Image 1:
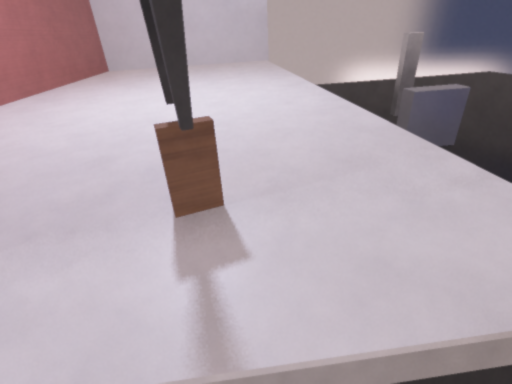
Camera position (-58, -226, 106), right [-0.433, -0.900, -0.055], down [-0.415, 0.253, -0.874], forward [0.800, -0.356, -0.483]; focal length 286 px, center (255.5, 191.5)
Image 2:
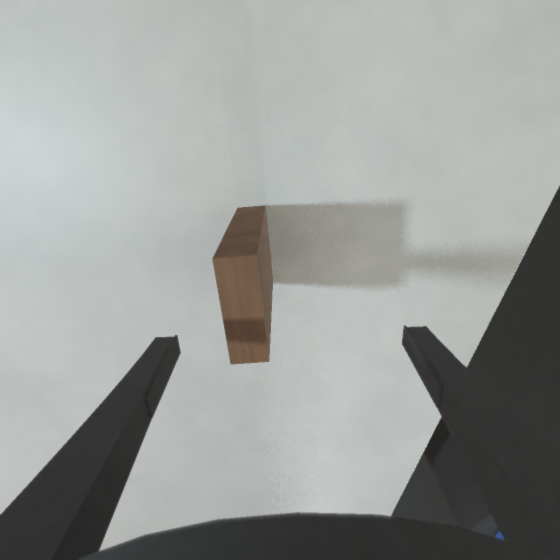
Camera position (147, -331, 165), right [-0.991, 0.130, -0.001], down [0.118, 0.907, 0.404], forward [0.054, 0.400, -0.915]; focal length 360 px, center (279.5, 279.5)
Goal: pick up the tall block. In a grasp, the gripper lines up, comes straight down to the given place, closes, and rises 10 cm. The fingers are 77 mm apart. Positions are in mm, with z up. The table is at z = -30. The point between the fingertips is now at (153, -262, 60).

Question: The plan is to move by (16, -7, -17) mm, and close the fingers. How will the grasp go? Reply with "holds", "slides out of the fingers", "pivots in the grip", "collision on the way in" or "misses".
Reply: holds

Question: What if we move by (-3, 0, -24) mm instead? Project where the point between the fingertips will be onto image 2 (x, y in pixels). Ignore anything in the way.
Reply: (295, 305)

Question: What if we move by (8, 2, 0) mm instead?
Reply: (269, 347)

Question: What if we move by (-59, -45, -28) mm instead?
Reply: (438, 172)

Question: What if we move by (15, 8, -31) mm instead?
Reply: (256, 317)

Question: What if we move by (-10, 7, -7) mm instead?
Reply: (319, 341)

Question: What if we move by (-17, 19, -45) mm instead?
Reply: (328, 316)

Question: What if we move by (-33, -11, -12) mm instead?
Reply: (376, 285)

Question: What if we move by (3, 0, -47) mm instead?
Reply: (280, 283)
